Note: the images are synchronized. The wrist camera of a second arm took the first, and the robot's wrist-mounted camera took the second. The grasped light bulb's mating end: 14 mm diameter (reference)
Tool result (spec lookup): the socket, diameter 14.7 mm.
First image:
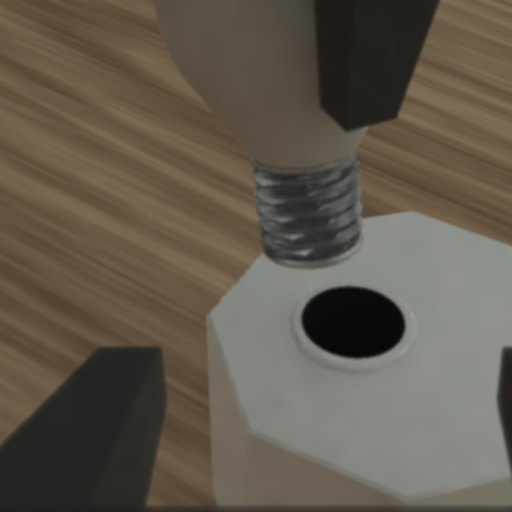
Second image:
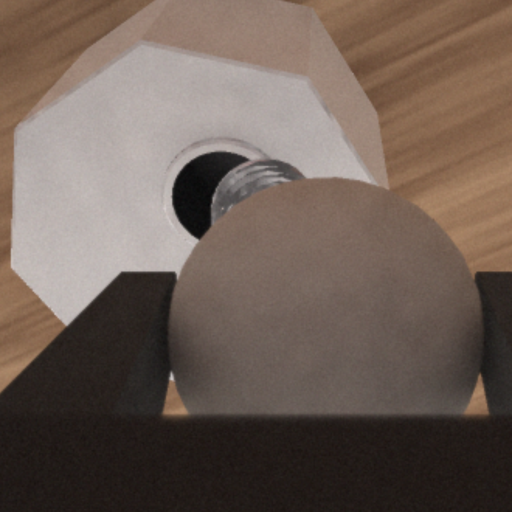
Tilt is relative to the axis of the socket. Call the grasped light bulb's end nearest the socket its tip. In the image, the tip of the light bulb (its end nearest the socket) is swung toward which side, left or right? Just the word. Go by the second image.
left

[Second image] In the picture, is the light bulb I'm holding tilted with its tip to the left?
Yes

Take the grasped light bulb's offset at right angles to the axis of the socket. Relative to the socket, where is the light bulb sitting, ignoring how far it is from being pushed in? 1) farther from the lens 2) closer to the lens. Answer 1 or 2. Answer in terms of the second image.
2

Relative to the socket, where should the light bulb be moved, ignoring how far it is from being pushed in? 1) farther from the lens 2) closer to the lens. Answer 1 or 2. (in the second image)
1

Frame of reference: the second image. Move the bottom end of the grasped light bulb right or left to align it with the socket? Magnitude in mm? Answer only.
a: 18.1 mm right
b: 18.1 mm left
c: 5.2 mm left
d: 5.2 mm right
c

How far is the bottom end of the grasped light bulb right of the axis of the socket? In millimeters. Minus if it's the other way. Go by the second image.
5.2

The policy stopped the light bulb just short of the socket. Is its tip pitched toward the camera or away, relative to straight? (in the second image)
Its tip is pitched away from the camera.

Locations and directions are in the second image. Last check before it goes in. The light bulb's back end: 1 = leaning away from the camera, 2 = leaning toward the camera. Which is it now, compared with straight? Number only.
2
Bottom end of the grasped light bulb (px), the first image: (312, 246)
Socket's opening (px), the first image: (353, 321)
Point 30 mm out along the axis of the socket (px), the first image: (376, 133)
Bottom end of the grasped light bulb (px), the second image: (262, 207)
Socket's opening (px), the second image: (224, 201)
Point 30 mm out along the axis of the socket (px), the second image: (196, 312)
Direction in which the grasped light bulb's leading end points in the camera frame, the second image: [-0.25, -0.51, 0.82]
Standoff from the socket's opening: 10.0 mm
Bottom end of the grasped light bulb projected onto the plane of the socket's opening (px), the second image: (267, 177)
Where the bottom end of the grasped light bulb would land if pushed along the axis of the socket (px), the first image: (309, 301)
